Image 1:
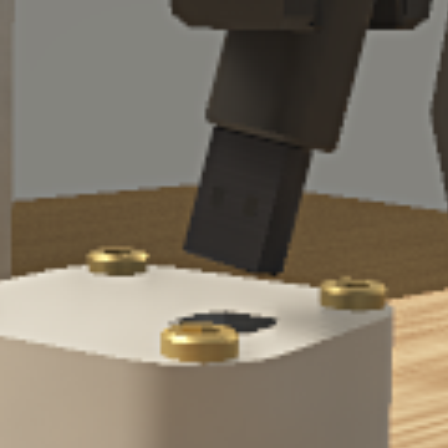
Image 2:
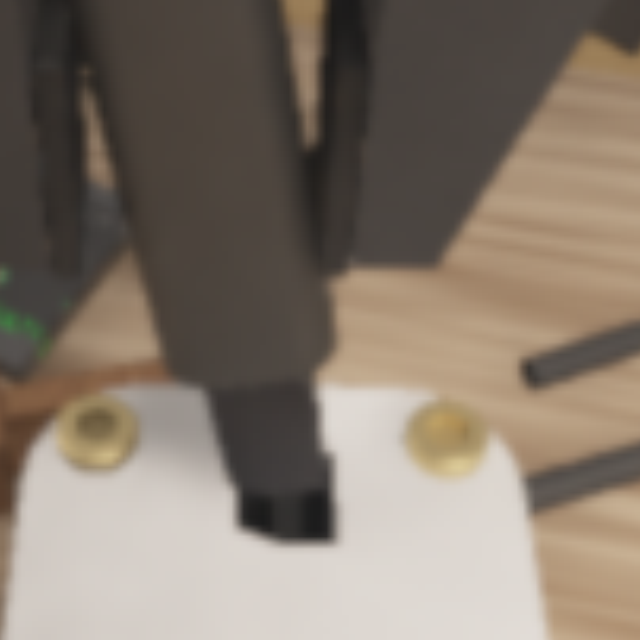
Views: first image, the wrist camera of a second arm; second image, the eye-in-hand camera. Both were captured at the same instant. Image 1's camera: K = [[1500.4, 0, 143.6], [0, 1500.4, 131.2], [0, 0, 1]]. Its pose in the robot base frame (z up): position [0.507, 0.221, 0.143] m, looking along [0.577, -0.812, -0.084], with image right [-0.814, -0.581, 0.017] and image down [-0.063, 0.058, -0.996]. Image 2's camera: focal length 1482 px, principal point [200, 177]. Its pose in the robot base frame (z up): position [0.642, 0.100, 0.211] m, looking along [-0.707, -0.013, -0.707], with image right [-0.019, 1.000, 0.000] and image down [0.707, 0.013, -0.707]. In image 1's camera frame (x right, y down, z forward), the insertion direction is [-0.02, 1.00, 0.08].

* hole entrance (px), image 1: [229, 321]
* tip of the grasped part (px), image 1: [238, 264]
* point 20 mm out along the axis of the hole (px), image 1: [234, 105]
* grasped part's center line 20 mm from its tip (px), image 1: [291, 54]
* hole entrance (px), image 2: [286, 496]
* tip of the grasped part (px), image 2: [276, 455]
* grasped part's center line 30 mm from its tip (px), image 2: [205, 127]
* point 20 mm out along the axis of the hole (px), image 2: [298, 332]
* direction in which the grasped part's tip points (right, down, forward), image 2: [0.18, 0.80, 0.58]
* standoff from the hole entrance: 5.2 mm
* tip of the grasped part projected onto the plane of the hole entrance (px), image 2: [274, 494]
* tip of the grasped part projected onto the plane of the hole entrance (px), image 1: [236, 320]
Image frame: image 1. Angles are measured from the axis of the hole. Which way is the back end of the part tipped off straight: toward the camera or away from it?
The back end is tipped away from the camera.
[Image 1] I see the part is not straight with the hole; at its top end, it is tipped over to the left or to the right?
It is tipped to the right.
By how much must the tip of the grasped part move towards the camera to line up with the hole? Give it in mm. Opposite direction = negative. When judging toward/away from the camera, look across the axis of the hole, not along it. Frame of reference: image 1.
0.7
